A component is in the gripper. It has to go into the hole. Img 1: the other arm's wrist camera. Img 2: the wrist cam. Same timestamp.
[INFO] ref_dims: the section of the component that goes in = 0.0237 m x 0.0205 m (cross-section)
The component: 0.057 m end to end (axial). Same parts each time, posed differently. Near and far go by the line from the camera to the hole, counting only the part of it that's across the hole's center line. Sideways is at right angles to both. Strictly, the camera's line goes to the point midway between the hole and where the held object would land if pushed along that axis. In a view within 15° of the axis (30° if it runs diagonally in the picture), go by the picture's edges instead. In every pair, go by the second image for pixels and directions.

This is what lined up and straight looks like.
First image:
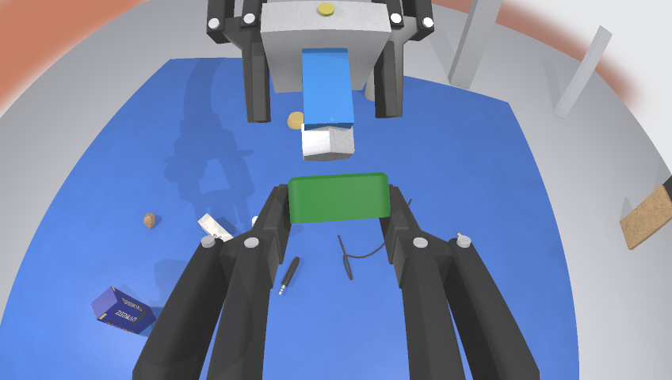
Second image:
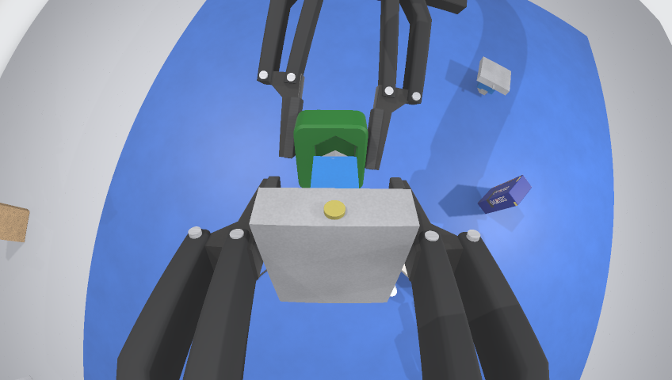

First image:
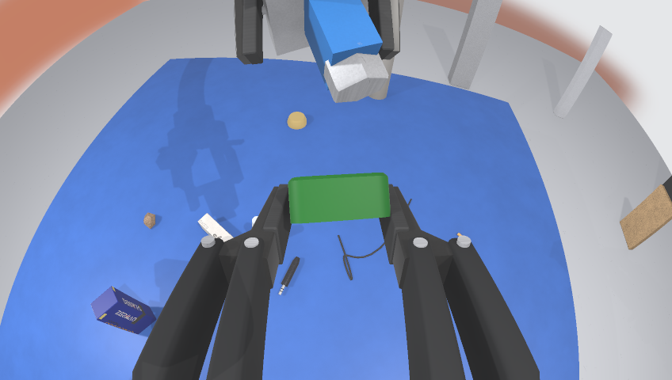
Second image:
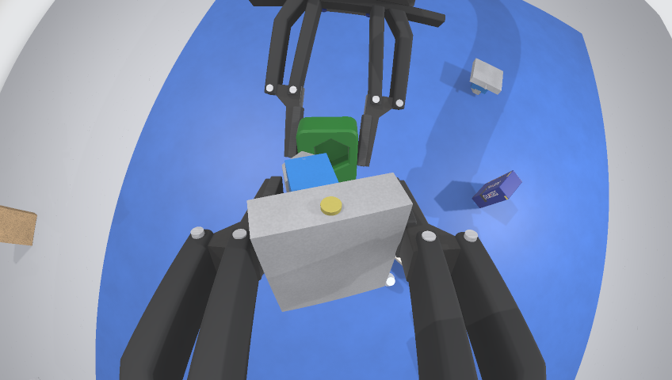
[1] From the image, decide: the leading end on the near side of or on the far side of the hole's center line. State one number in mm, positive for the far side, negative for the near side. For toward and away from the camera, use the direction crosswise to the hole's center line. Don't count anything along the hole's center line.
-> -15.4

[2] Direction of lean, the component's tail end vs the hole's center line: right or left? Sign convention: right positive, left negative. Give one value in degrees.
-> 16
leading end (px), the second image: x=303, y=169
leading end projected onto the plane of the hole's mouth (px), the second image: x=308, y=133
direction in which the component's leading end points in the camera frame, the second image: [-0.27, -0.68, 0.68]

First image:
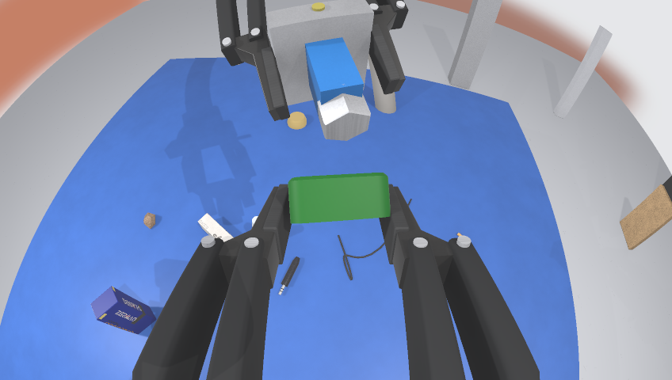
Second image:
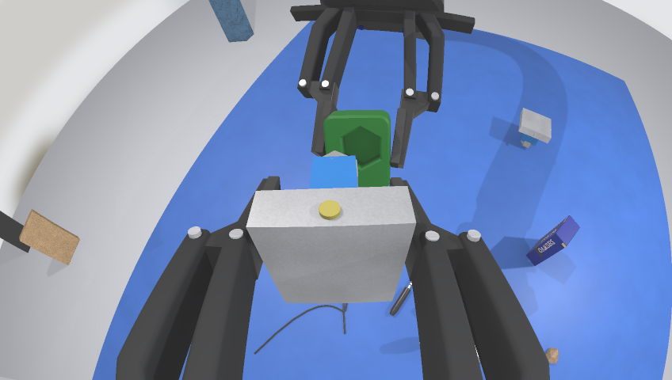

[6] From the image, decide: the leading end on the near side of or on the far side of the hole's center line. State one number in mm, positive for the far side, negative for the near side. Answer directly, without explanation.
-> 6.5

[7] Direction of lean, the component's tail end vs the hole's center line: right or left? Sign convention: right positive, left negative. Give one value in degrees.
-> 16
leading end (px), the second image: x=335, y=168
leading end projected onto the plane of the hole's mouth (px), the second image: x=343, y=153
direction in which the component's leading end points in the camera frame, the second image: [0.00, -0.71, 0.70]

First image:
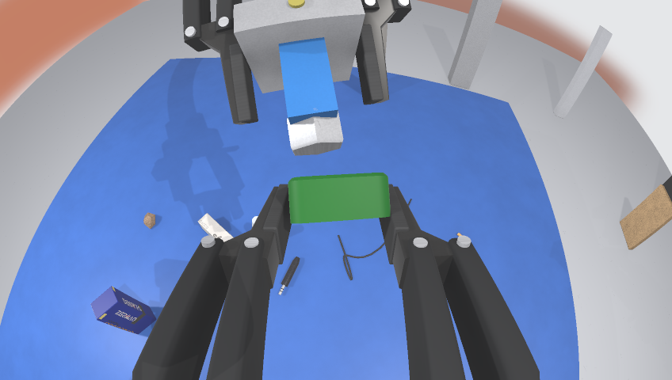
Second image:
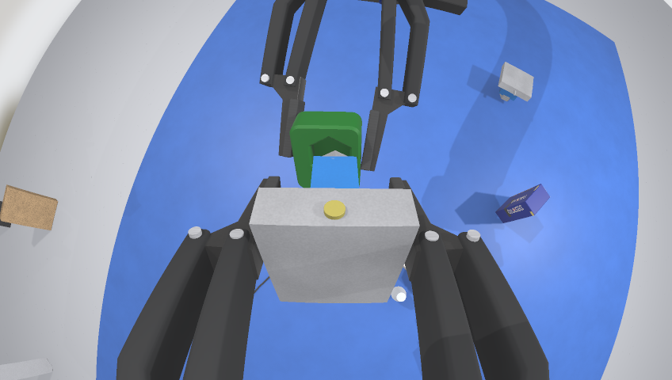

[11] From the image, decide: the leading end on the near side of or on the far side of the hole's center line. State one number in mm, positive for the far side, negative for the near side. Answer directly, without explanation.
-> -3.2

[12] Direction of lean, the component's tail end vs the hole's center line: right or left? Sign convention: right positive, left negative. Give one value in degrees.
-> 6
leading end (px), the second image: x=334, y=168
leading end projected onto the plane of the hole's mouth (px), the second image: x=337, y=153
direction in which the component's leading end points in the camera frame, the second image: [0.00, -0.71, 0.70]

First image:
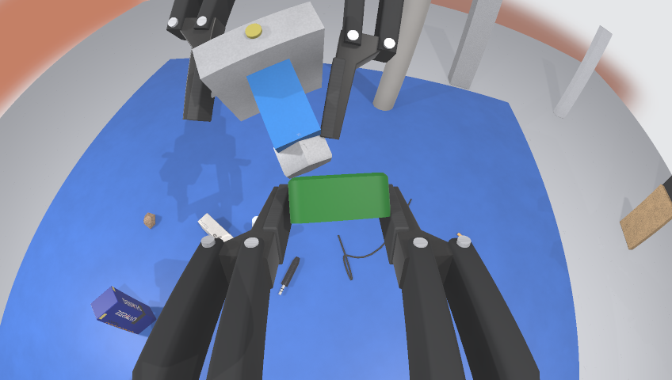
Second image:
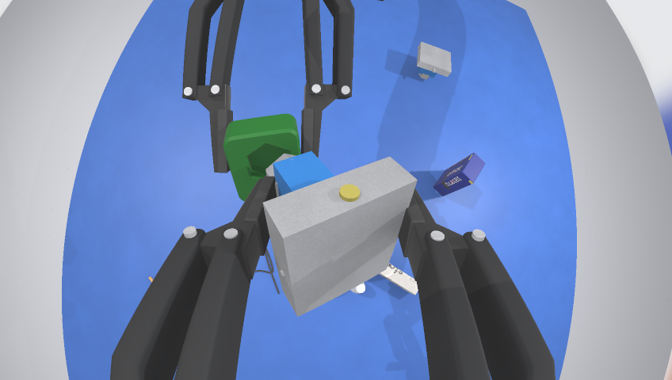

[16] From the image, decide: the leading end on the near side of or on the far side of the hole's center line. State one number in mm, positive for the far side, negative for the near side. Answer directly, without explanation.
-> 1.2

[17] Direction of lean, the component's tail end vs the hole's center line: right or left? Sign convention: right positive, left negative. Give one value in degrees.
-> 20
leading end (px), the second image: x=285, y=172
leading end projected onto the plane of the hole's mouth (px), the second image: x=285, y=165
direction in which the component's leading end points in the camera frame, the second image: [-0.52, -0.60, 0.60]

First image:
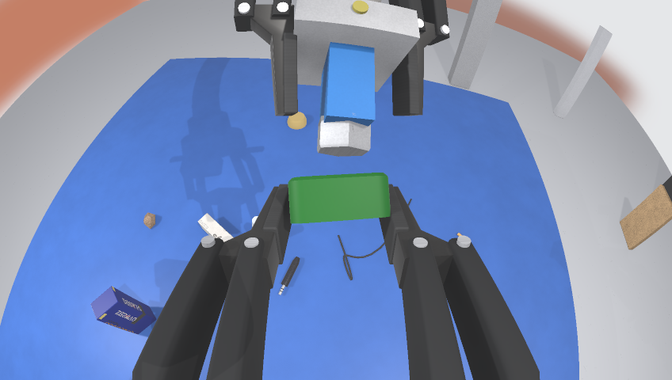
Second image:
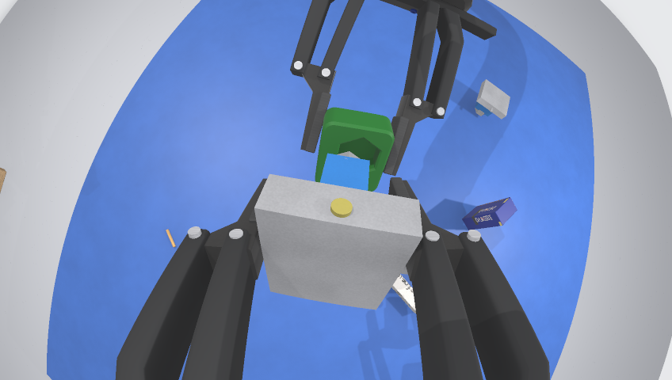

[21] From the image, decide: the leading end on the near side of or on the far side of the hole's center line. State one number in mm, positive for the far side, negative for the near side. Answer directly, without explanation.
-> -1.6

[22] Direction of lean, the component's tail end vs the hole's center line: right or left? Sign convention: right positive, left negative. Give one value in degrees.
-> -6
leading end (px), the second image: x=346, y=169
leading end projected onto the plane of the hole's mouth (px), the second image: x=346, y=155
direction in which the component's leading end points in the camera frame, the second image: [0.13, -0.69, 0.71]
